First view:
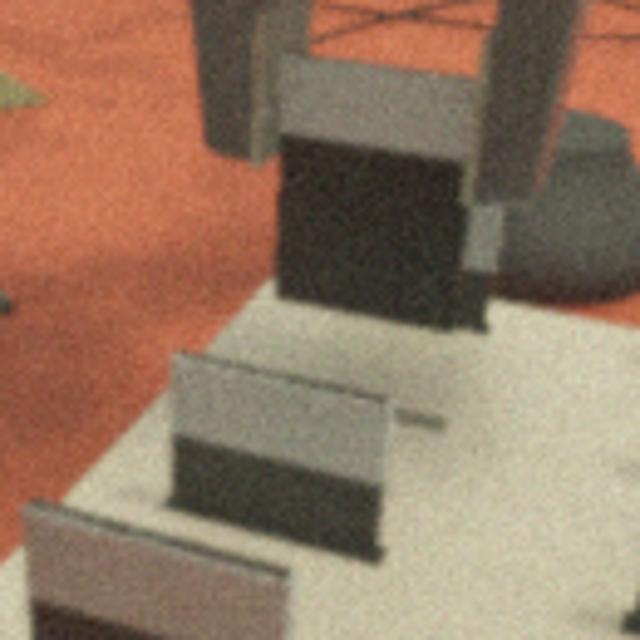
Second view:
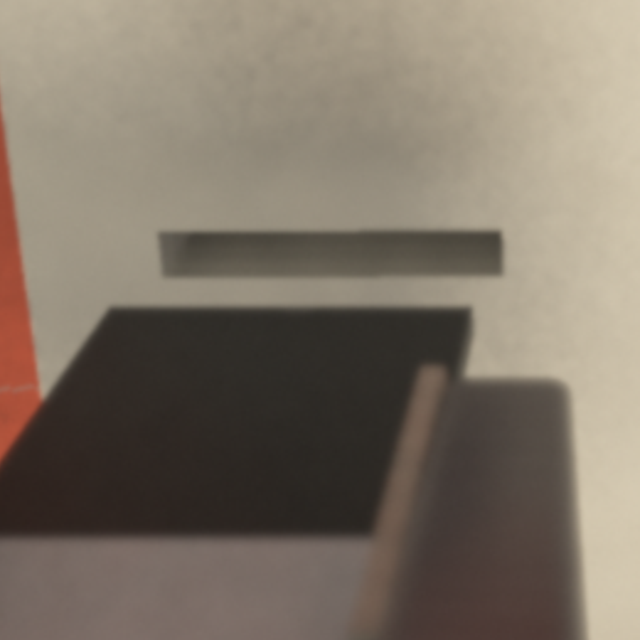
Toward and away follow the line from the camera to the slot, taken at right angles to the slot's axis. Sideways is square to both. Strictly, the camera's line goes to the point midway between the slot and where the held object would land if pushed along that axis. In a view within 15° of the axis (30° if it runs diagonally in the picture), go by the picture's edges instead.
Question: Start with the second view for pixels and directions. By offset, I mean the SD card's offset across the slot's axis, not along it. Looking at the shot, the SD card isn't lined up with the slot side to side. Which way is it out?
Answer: Left
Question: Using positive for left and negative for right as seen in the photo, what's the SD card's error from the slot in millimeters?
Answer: +0.7 mm
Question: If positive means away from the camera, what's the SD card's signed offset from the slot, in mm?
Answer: -1.8 mm
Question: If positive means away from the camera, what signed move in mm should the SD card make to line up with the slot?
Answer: +1.8 mm
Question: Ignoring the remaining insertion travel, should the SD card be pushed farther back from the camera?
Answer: Yes.
